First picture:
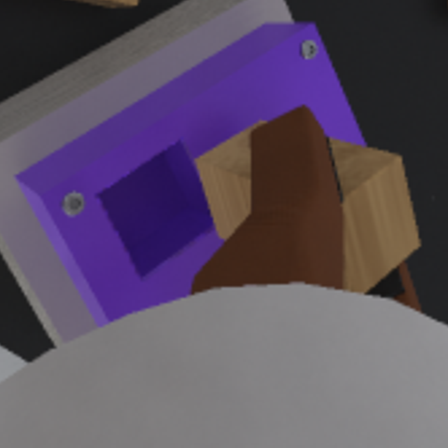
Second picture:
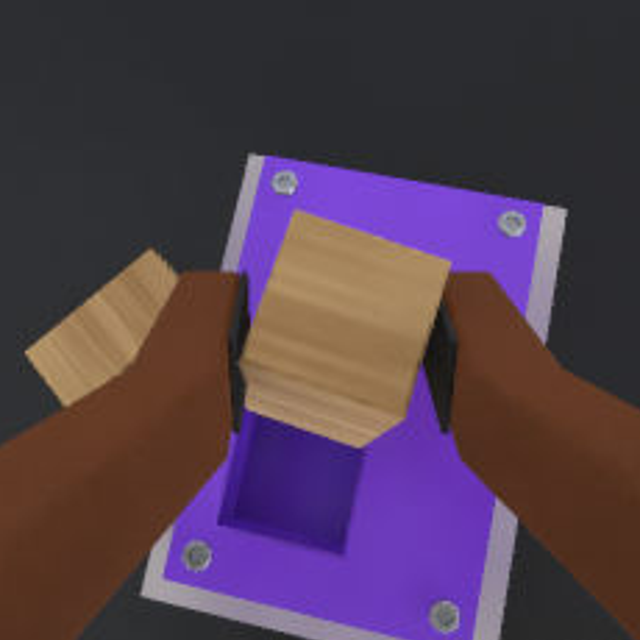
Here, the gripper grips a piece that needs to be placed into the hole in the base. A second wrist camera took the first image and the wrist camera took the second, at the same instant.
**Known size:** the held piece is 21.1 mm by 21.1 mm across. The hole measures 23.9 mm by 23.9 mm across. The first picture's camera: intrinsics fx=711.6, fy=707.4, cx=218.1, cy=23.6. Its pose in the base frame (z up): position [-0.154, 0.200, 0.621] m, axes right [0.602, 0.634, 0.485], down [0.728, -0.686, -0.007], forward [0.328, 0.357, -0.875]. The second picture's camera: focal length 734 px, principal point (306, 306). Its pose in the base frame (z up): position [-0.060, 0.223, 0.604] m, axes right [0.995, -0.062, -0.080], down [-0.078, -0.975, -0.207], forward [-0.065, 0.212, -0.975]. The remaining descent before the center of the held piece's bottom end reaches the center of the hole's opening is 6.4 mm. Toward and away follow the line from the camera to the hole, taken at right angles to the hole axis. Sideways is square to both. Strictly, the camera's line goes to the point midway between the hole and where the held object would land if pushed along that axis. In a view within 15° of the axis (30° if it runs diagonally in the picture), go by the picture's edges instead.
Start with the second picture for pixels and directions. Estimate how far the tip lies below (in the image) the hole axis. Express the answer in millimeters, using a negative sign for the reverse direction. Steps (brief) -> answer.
Tip at (321, 373), hole at (292, 474)
Gap along the axis ≈ 6.4 mm
Pushed straight in, it lands at (323, 377)
Its miss has a component of 96.6 px up in the image
Scale that way ≈ 5.4 px/mm
Offset = 96.6 / 5.4 = 17.9 mm
Final answer: -17.9
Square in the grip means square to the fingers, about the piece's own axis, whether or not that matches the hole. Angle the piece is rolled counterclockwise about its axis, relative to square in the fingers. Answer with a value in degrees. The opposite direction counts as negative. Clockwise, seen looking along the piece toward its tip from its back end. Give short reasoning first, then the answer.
Across its tip, its midline runs from (268, 355) to (374, 391)
Square in the fingers, that would run from (265, 373) to (376, 374)
So it's rolled about 19° clockwise
Final answer: -19
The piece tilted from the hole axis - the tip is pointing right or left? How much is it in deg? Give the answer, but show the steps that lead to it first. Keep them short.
Tip at (321, 373)
30 mm back along its center line: (337, 335)
If it were straight, that would be at (308, 348)
The difference has a component of 28.6 px right
At about 7.06 px/mm, that's 28.6 / 7.06 = 4.1 mm
Its back end leans asin(4.1 / 30) = 8° that way, so its tip points left
Final answer: left, 8°
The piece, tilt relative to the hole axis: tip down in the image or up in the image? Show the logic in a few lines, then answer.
Tip at (321, 373)
30 mm back along its center line: (337, 335)
If it were straight, that would be at (308, 348)
The difference has a component of 13.1 px up in the image
At about 6.99 px/mm, that's 13.1 / 6.99 = 1.9 mm
Its back end leans asin(1.9 / 30) = 4° that way, so its tip points down in the image
Final answer: down
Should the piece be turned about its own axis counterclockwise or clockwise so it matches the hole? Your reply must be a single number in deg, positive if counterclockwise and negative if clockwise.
6
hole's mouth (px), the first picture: (162, 208)
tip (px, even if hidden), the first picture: (238, 176)
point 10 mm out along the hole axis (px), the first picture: (181, 218)
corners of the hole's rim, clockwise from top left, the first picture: (98, 195), (181, 140), (221, 220), (143, 279)
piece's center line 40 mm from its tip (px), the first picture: (363, 222)
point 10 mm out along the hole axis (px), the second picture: (287, 475)
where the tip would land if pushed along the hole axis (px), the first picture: (225, 172)
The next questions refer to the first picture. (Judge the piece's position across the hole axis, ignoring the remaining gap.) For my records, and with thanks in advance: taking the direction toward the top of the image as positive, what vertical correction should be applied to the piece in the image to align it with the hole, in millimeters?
-14.1 mm
